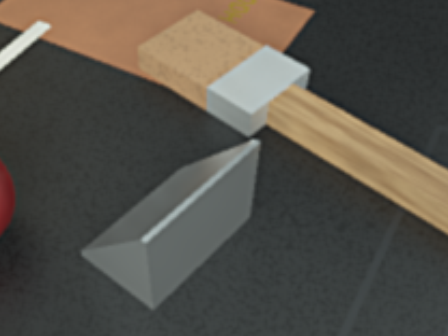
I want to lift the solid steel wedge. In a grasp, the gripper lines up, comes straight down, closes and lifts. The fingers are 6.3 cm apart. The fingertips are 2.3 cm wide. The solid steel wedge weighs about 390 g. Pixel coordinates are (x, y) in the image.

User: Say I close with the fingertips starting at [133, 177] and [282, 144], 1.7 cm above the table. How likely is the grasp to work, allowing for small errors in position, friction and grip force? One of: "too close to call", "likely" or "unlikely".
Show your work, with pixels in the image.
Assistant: Way in: clear.
The fingers overlap it by 1.5 cm from their tips.
They meet a corner or a slope.
That's too steep for friction to hold.
Answer: unlikely
